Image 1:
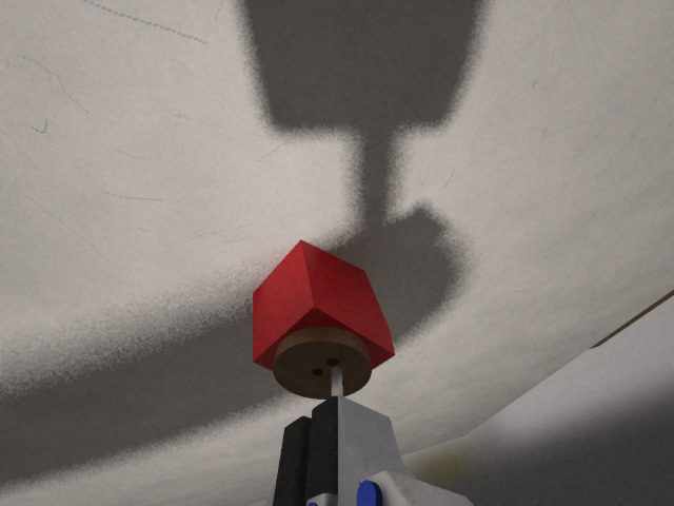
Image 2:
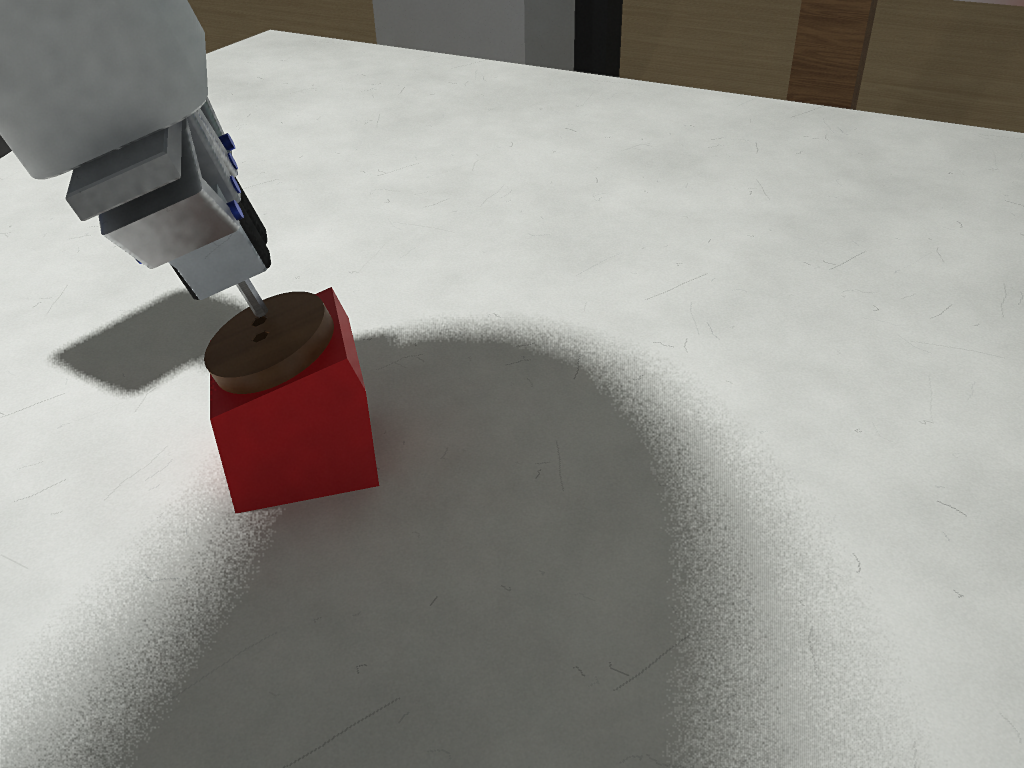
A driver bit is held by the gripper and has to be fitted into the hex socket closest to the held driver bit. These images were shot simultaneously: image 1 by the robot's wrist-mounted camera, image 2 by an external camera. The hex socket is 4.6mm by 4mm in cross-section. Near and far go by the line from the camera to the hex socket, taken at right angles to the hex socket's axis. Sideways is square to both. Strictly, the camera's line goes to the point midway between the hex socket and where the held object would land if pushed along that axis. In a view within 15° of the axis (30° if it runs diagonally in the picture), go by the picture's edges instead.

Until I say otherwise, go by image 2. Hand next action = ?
Shift the driver bit 2 mm left. Then push it straight in.
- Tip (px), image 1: (336, 368)
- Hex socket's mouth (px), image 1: (332, 362)
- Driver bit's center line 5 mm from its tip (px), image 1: (336, 382)
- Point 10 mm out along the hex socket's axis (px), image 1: (332, 391)
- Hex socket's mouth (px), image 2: (259, 320)
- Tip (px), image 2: (262, 313)
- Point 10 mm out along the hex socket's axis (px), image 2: (241, 292)
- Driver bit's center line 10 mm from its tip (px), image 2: (244, 285)
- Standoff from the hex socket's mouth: 2 mm
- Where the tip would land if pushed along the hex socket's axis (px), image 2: (265, 318)
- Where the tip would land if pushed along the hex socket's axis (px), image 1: (336, 364)

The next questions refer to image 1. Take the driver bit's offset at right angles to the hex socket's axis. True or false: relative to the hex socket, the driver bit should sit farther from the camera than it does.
False

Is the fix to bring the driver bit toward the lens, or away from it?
Toward the lens, 1 mm.
